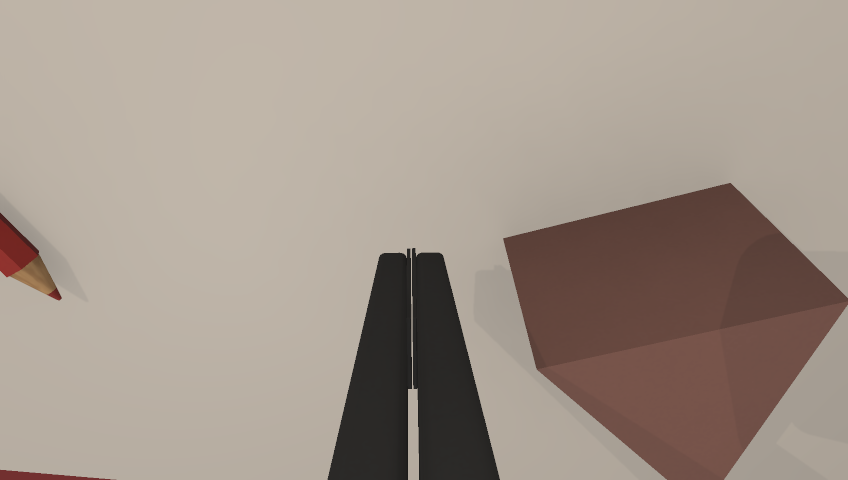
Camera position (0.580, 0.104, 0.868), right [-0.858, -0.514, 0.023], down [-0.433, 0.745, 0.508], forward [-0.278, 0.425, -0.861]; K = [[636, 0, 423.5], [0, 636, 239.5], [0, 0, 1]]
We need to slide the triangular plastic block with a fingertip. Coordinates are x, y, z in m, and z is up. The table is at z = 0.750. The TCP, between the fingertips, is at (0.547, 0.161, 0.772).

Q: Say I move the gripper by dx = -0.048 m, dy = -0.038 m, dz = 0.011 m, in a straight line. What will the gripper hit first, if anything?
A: The triangular plastic block

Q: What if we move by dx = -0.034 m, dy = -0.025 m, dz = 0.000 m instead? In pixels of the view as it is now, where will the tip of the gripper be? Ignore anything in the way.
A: (646, 258)
